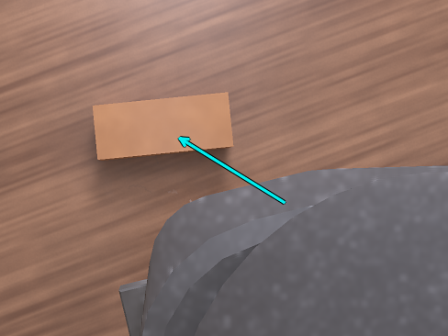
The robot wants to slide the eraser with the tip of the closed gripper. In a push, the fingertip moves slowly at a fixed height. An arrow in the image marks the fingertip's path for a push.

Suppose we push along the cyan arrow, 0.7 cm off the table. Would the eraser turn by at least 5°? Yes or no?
Yes
